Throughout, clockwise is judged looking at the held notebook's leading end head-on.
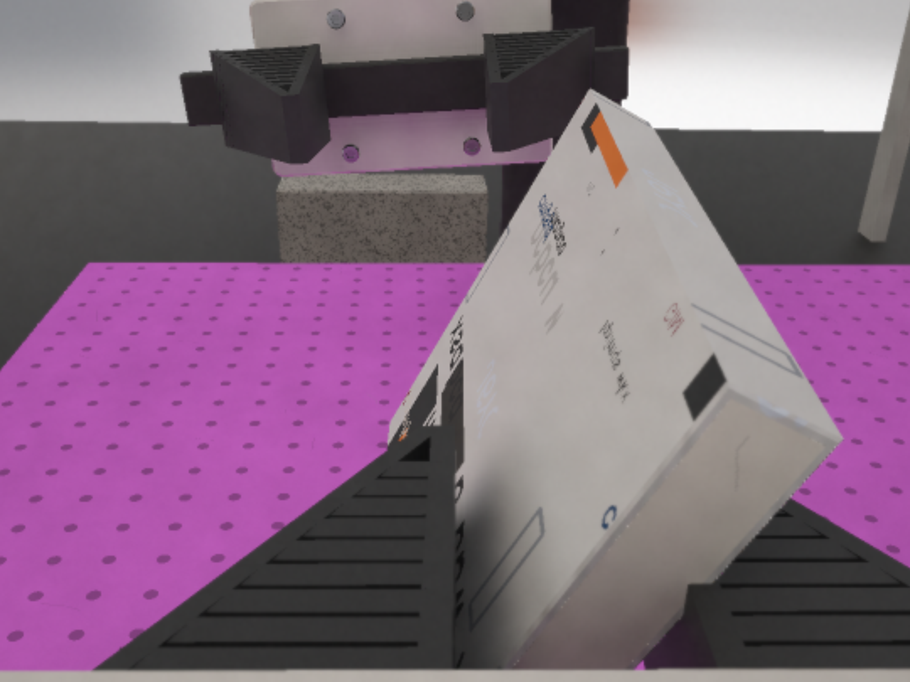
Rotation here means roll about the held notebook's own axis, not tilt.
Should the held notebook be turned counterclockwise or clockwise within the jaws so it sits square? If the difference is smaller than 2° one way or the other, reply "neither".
clockwise
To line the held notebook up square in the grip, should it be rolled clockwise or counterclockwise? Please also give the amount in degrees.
clockwise, 29°
